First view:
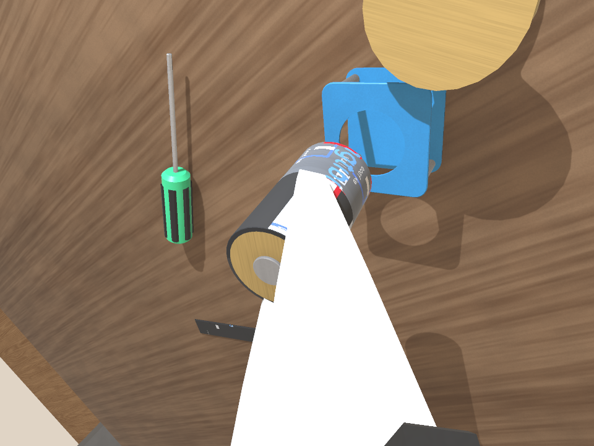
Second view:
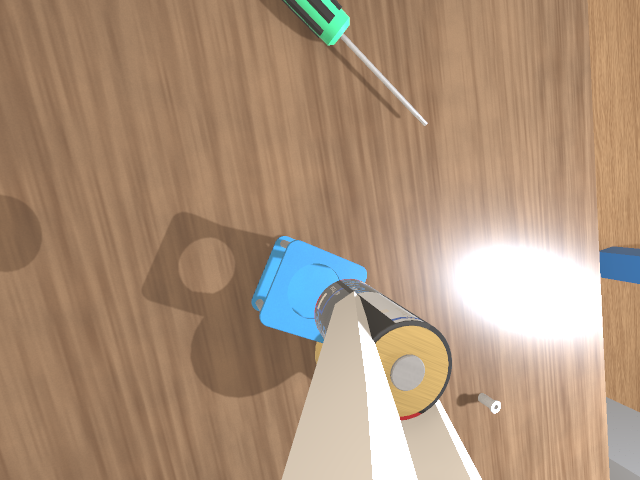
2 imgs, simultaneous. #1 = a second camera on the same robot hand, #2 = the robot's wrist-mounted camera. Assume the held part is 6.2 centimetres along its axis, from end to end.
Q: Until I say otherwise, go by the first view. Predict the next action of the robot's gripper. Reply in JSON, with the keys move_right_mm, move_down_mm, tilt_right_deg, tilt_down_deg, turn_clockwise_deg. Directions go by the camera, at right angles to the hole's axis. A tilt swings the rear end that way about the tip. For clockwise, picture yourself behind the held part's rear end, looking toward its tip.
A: {"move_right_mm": 0.9, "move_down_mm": 1.3, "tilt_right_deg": -4, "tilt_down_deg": -5, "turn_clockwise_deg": 0}

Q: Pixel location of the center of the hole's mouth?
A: (370, 144)

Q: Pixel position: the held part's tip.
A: (333, 177)

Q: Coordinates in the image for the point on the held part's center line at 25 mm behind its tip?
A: (311, 209)

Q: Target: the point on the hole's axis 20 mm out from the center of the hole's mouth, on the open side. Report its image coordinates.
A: (356, 159)

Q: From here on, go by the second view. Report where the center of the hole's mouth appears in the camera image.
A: (315, 291)

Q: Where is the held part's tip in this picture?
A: (347, 311)

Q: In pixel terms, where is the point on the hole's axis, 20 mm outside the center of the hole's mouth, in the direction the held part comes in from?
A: (326, 299)

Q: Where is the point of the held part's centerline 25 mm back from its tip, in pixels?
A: (365, 330)

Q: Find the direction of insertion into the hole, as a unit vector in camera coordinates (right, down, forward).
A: [-0.35, -0.08, 0.93]

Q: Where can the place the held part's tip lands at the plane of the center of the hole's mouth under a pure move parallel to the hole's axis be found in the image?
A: (317, 291)

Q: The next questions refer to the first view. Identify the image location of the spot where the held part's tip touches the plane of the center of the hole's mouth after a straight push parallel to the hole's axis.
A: (369, 141)

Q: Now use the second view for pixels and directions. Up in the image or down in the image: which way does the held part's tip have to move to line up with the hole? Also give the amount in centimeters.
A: 0.0 cm
